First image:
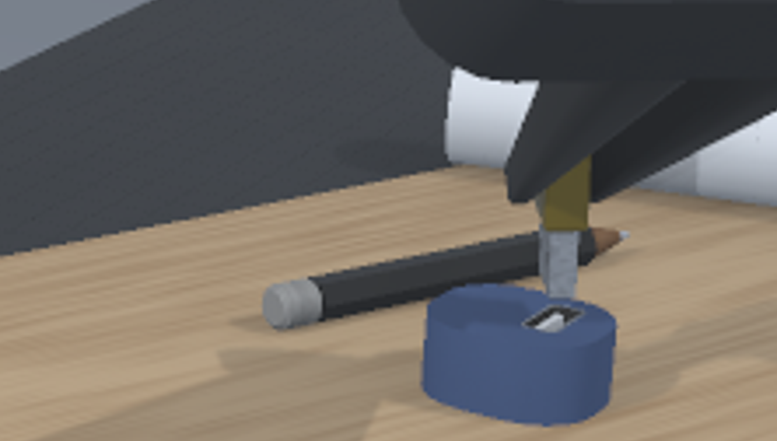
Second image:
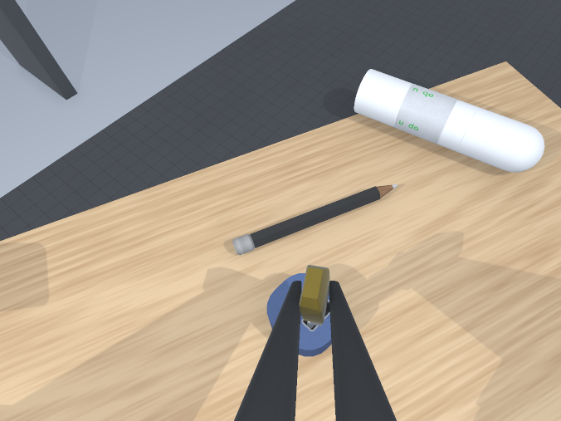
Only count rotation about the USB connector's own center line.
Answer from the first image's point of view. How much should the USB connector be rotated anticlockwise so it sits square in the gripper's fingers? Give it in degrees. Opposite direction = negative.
11

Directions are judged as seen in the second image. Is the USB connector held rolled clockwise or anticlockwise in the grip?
clockwise

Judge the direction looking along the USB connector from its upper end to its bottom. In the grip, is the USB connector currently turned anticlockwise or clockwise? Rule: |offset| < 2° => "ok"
clockwise
